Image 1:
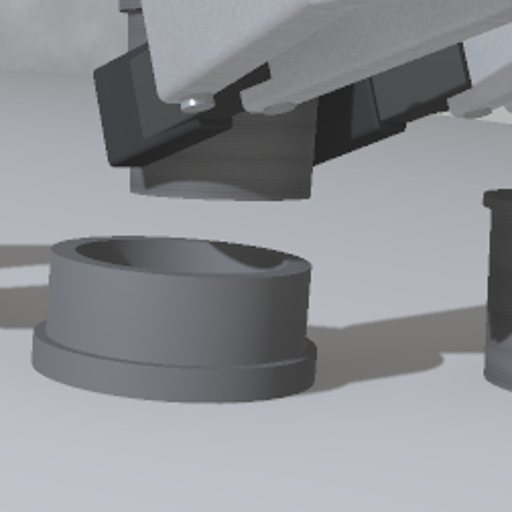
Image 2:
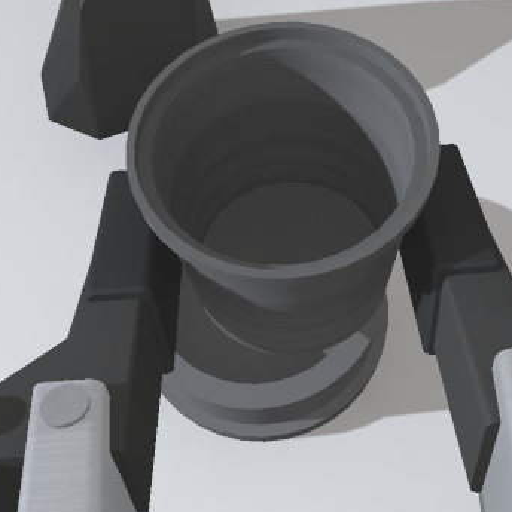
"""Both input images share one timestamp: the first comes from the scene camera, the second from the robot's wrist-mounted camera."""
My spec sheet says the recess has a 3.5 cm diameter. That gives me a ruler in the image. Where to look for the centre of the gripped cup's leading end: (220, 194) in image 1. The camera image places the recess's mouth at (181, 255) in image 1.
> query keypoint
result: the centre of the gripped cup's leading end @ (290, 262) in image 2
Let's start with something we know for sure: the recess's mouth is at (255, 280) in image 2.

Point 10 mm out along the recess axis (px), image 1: (186, 195)
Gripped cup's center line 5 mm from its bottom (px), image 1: (221, 164)
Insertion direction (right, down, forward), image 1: [-0.07, 0.99, 0.09]
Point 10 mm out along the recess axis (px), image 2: (250, 256)
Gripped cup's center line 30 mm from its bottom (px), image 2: (281, 145)
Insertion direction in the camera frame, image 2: [0.05, 0.40, 0.91]
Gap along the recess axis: 10 mm
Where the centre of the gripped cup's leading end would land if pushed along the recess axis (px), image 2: (292, 286)
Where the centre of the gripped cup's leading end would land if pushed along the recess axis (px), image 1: (216, 255)

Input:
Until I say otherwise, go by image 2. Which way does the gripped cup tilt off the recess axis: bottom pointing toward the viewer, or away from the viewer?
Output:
Toward

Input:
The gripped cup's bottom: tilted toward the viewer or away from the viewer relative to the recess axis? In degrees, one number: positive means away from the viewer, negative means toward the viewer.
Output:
-3

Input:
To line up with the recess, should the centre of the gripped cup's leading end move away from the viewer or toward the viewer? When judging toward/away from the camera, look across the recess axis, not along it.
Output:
Away

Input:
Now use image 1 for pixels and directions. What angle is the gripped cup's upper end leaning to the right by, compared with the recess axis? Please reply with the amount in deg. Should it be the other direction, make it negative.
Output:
-2

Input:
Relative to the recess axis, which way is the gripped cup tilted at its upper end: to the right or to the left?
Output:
Left
